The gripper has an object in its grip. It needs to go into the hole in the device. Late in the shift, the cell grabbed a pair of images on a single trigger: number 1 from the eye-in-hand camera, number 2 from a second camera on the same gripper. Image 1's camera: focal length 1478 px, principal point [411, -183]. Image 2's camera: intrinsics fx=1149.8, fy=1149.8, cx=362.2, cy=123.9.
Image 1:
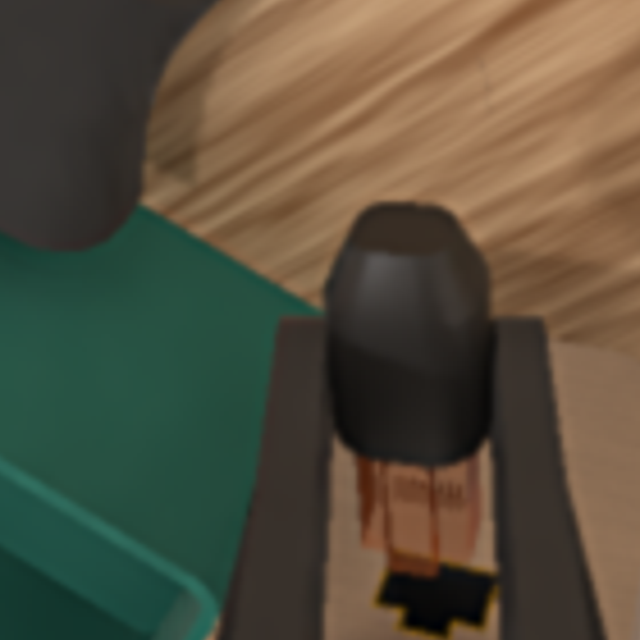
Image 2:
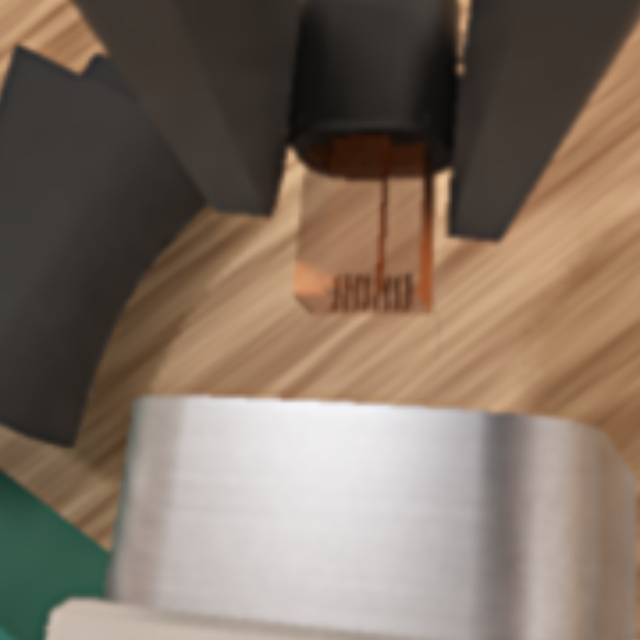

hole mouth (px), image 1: [437, 589]
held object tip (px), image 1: [423, 532]
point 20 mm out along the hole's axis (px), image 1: [433, 449]
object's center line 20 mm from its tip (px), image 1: [413, 379]
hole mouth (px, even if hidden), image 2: [367, 425]
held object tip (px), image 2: [362, 306]
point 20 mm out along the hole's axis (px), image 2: [385, 213]
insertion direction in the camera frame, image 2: [-0.09, 0.93, -0.36]
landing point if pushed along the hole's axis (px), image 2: [352, 421]
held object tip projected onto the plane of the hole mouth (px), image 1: [425, 603]
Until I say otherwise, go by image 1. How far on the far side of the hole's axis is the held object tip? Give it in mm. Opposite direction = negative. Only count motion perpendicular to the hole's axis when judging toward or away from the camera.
-1.8
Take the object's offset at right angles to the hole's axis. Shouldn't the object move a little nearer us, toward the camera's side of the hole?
No
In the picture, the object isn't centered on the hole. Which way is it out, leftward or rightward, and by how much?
Leftward, 1.4 mm
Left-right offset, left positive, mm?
1.4 mm
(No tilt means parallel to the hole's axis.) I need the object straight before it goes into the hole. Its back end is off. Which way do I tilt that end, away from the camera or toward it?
Toward the camera.
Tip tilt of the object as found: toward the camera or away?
As found, the tip is tilted 3° toward the camera.
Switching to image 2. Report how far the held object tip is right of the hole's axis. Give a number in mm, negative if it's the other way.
-1.4
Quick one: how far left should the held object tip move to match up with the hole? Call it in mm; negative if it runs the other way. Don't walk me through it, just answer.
-1.4
